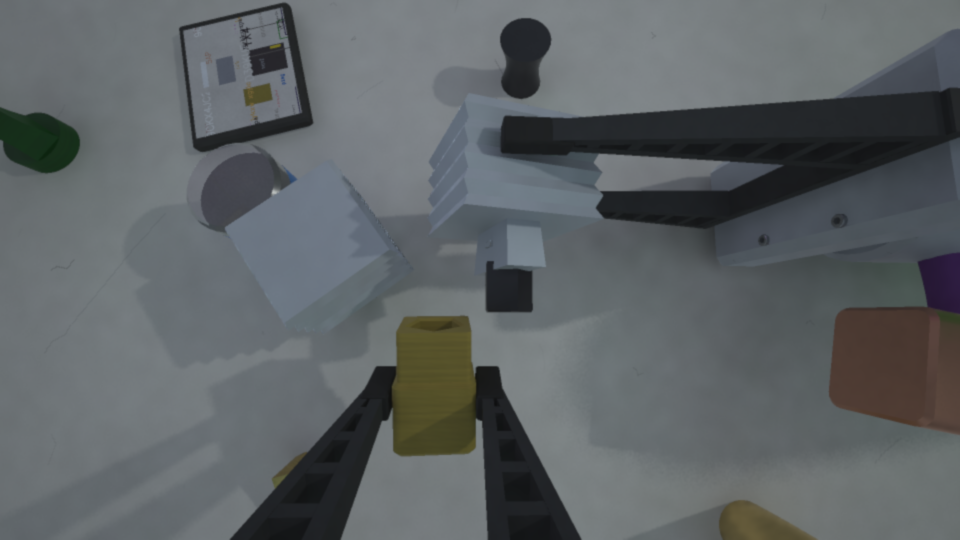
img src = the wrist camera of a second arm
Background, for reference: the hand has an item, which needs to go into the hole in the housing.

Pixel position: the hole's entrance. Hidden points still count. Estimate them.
(435, 323)

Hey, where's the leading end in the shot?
(507, 312)

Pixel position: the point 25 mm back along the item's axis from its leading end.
(506, 243)

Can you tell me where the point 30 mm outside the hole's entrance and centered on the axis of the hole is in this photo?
(434, 233)

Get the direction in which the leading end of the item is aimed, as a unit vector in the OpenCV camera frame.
[0.00, 0.99, -0.13]

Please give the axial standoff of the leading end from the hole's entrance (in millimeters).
2.0 mm

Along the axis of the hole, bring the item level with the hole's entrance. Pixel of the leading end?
(507, 317)

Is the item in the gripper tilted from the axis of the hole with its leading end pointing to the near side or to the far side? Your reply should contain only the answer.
Near side

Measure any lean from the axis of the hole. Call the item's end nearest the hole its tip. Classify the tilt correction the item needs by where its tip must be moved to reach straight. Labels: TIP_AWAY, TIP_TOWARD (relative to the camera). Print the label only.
TIP_AWAY

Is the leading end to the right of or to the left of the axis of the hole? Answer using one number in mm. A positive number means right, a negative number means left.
24.9

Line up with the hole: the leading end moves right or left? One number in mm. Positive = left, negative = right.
24.9

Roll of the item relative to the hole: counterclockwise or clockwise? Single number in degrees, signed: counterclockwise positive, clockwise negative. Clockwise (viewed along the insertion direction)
16

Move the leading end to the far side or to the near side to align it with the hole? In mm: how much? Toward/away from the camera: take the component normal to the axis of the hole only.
Near side, 9.3 mm

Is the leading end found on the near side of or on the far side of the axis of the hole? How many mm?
Far side, 9.3 mm

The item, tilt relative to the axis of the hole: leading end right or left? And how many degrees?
0°
